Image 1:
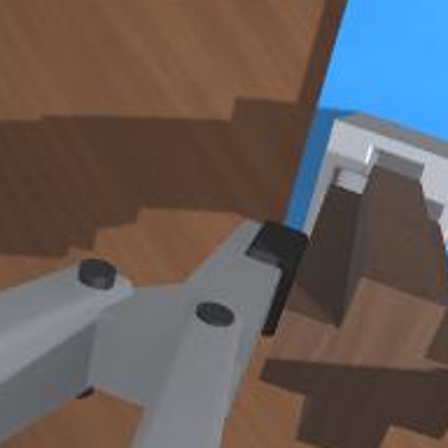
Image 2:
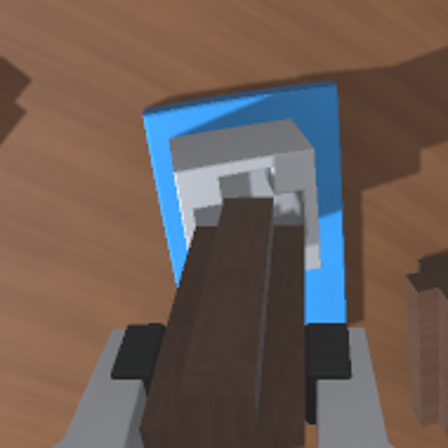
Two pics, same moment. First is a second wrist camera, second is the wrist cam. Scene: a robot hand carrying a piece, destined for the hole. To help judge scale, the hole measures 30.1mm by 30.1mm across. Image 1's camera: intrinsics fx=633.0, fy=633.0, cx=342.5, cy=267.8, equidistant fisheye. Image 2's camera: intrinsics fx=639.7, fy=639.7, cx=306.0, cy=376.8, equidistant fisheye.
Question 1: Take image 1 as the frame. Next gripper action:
Tilt the piece's tail end 13° left and 3° toward the top of the picture, pivoting on its tip. Twist it 4° counterclockwise, as seen from its tail end. Move the piece 2.4 mm left and 0.8 mm toward the top of the picture. Then slide it straight in.
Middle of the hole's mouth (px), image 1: [379, 210]
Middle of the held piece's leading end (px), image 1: [376, 225]
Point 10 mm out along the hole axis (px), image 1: [370, 218]
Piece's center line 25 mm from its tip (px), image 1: [374, 261]
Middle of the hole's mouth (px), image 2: [252, 222]
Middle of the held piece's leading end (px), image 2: [251, 246]
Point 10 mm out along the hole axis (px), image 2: [258, 238]
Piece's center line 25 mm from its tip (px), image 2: [243, 300]
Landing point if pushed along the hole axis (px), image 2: [243, 224]
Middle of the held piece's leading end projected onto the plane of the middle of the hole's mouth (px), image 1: [388, 213]
